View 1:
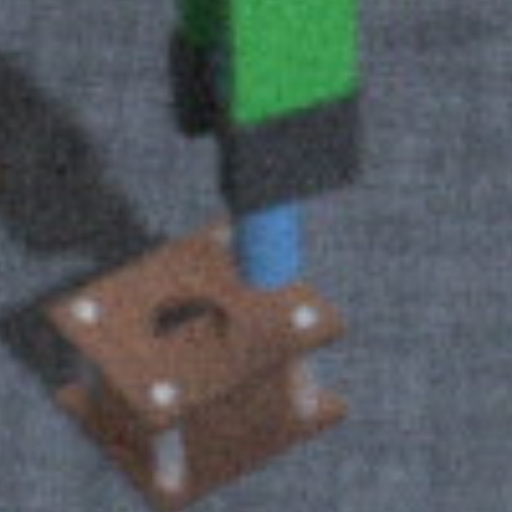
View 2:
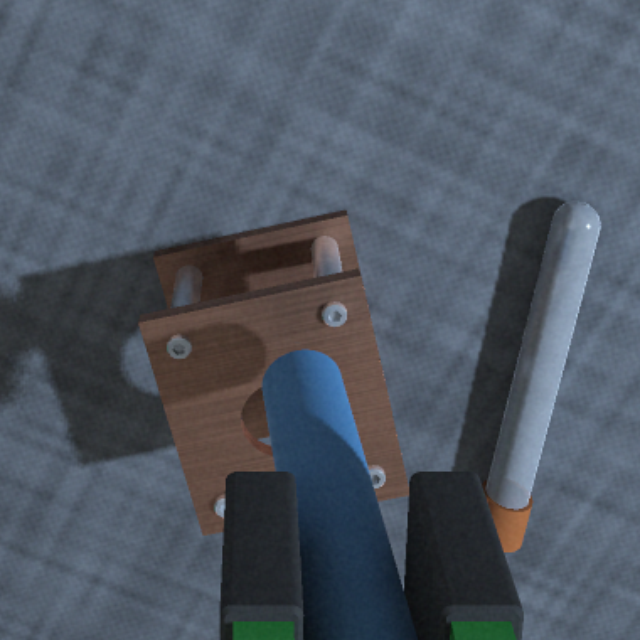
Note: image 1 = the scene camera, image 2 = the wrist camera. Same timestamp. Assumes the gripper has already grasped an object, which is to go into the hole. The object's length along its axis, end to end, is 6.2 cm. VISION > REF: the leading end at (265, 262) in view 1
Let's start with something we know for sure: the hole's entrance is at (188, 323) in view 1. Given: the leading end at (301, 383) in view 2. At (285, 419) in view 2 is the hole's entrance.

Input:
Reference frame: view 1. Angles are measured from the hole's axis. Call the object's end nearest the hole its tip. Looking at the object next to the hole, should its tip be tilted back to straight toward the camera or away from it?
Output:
Its tip should be tilted back toward the camera.
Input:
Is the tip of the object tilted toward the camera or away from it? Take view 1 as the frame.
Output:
away
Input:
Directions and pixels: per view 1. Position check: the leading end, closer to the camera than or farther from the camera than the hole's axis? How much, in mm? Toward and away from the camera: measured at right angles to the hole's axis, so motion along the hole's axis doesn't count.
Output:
3.3 mm farther
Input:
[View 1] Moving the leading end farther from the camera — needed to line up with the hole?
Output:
no
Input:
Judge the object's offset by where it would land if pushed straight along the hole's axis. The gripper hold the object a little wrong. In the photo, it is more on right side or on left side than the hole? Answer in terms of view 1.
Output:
Right side
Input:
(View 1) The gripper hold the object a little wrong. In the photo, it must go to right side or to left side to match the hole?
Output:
Left side
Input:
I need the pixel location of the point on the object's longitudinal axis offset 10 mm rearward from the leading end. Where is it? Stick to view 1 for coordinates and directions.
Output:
(263, 228)
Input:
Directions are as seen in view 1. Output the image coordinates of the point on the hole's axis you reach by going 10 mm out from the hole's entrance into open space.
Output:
(186, 285)
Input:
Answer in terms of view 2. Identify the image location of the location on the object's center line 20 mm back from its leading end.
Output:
(323, 479)
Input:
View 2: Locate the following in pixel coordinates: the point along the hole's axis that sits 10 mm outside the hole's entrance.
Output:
(286, 458)
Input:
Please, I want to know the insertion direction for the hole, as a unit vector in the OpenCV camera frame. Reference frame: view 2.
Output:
[0.00, -0.28, 0.96]
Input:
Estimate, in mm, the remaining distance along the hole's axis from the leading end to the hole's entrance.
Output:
11.8 mm
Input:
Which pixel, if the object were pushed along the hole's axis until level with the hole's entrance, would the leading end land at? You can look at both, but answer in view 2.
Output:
(298, 341)
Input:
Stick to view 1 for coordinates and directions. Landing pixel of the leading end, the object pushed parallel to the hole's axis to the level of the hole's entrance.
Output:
(266, 307)
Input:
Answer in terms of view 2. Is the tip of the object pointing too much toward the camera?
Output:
Yes
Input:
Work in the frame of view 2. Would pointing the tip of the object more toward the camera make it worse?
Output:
Yes
